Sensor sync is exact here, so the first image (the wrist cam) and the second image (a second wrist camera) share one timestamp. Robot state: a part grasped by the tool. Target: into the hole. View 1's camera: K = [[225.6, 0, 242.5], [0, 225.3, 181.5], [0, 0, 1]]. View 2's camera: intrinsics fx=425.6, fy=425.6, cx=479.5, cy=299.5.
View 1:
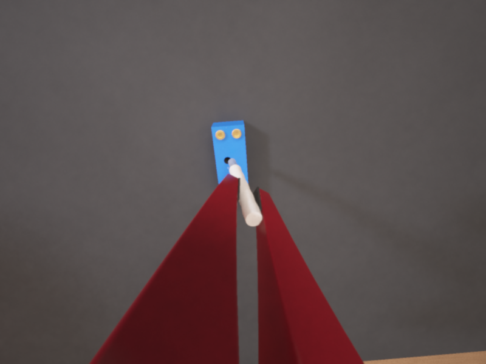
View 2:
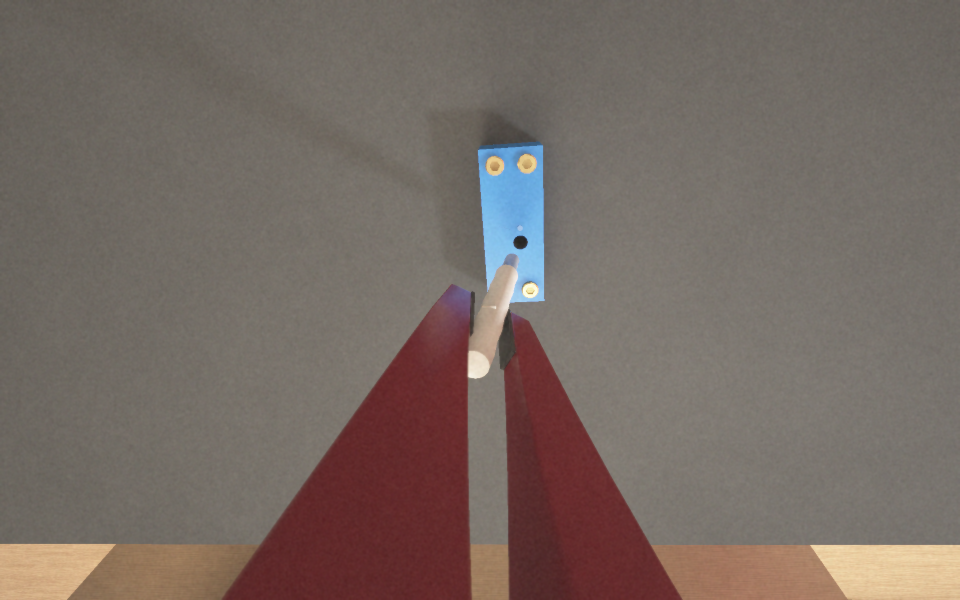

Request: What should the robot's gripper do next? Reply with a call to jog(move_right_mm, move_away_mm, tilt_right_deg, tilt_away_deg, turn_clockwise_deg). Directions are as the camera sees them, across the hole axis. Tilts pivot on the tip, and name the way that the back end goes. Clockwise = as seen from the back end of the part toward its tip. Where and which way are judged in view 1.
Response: jog(-3.0, 3.2, -8, 0, 0)
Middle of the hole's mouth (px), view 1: (227, 160)
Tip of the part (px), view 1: (231, 161)
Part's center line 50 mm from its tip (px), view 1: (245, 197)
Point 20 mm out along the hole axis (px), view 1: (226, 171)
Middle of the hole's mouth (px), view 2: (520, 242)
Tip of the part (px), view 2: (512, 260)
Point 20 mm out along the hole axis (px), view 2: (522, 260)
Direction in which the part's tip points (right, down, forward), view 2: [0.19, -0.41, 0.89]
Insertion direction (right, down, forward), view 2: [0.05, -0.42, 0.91]
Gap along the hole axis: 11.3 mm
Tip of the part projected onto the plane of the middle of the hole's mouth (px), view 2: (511, 250)
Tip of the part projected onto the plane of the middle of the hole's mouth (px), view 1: (232, 156)
